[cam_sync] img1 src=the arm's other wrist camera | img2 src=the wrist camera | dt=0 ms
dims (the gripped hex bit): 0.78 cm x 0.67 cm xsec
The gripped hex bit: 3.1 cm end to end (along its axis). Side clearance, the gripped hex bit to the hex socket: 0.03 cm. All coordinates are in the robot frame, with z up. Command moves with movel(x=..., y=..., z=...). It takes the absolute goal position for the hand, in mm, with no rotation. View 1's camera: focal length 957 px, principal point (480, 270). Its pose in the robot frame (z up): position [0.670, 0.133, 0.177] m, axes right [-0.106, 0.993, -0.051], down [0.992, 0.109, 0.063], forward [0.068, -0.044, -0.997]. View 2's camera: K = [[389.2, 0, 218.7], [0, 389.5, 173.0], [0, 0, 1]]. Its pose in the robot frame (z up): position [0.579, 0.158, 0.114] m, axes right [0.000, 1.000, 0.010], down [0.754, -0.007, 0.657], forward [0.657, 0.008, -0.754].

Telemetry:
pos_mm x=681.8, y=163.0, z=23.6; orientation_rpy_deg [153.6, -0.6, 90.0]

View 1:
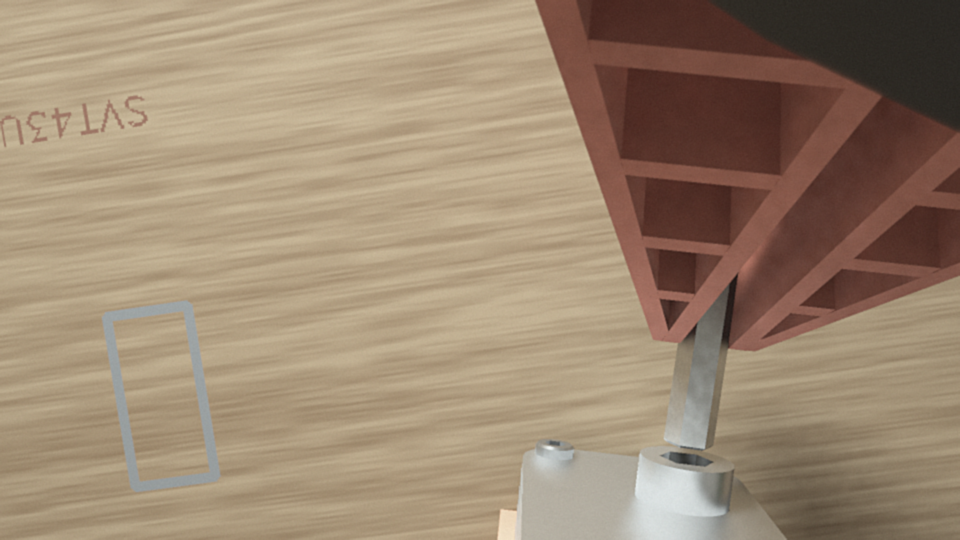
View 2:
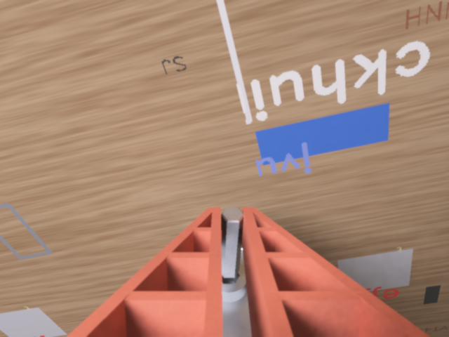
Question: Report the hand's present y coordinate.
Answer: 163.0 mm
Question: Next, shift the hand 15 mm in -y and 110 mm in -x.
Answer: movel(x=571.8, y=148.0, z=23.6)
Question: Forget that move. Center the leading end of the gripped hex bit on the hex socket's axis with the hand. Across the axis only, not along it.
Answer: movel(x=681.8, y=163.0, z=24.2)
